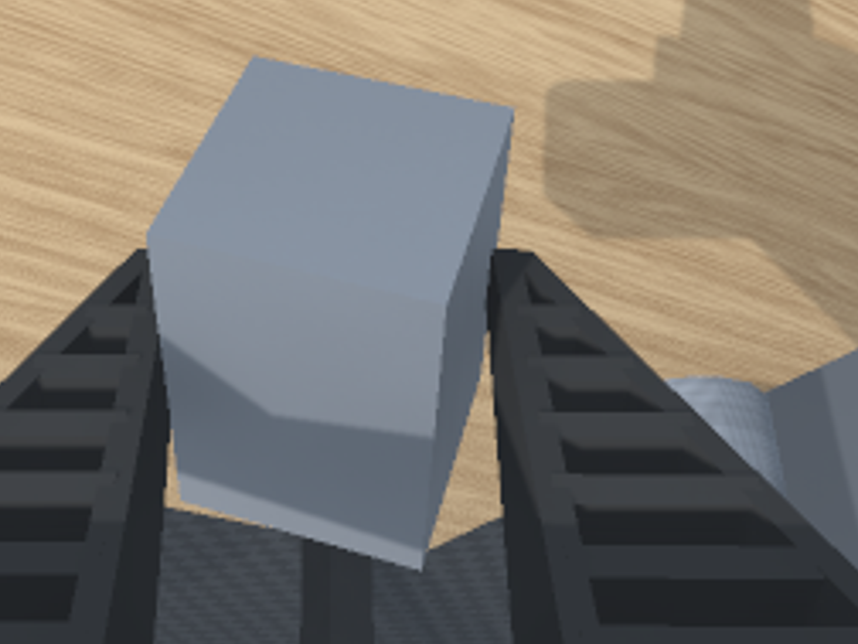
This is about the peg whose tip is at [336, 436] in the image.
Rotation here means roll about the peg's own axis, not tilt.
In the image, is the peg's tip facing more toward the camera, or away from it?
away
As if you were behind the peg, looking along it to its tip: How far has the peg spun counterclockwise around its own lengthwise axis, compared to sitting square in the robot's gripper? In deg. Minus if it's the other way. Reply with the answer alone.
-18
